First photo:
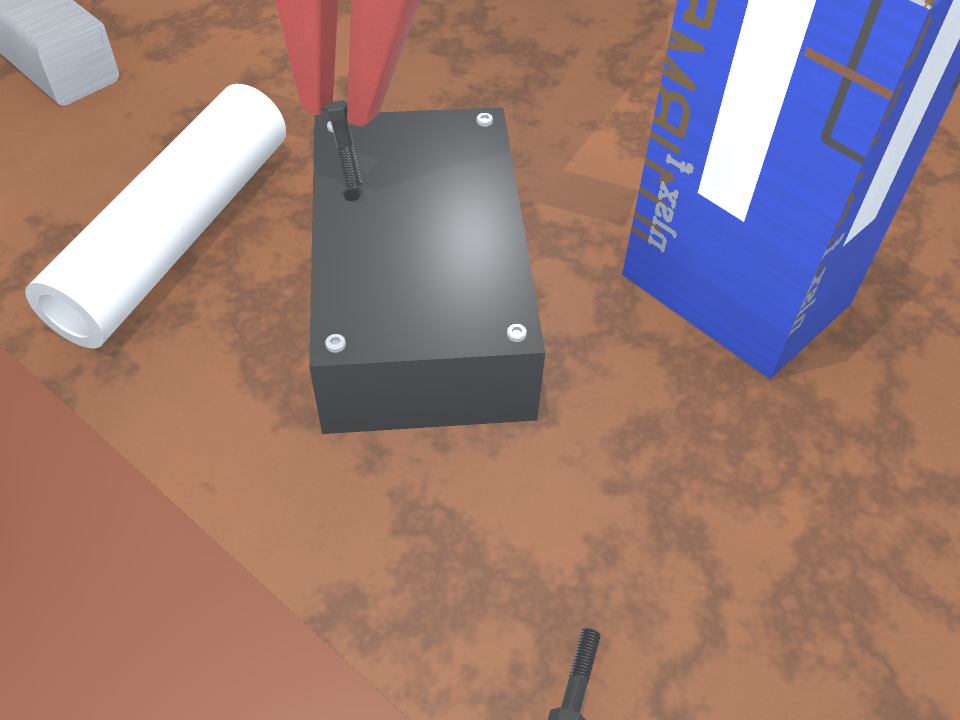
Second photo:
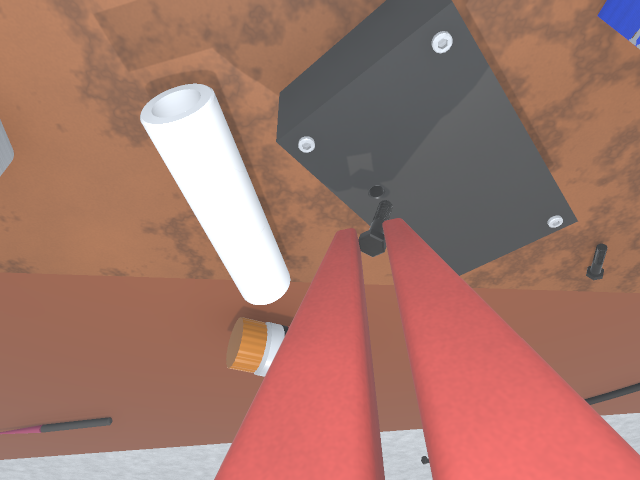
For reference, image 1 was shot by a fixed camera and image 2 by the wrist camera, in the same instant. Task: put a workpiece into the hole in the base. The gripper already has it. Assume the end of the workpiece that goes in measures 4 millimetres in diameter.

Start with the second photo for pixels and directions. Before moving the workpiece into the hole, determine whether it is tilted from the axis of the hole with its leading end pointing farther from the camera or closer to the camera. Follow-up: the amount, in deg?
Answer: farther, 15 degrees

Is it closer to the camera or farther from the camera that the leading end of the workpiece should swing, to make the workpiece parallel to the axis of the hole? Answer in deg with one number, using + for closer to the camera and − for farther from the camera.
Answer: +15

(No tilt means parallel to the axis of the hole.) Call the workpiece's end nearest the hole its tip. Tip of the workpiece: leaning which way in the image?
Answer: Right

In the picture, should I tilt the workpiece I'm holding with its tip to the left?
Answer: Yes

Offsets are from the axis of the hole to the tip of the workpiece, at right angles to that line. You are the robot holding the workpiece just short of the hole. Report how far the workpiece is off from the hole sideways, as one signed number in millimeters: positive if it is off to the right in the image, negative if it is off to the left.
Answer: +1.8 mm

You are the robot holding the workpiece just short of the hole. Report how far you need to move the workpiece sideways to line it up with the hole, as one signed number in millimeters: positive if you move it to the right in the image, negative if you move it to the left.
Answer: -1.8 mm

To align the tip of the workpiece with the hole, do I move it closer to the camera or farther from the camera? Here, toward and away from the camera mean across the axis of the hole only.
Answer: closer

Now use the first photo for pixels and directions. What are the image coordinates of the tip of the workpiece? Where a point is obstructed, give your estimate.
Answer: (354, 185)

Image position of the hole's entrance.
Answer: (351, 194)

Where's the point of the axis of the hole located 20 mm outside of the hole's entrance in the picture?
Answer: (344, 127)

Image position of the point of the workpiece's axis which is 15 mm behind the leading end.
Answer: (340, 124)

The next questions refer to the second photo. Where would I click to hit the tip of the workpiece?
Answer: (385, 205)

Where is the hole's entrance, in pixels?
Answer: (376, 192)

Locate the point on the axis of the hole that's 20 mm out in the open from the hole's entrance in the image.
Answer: (386, 244)

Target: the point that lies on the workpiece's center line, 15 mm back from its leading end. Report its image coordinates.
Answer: (375, 235)

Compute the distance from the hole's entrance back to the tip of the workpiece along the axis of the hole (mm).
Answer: 4.6 mm

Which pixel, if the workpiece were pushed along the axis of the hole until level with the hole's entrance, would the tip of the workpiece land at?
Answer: (383, 194)

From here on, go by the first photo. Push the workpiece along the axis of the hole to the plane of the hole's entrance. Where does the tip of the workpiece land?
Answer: (356, 199)
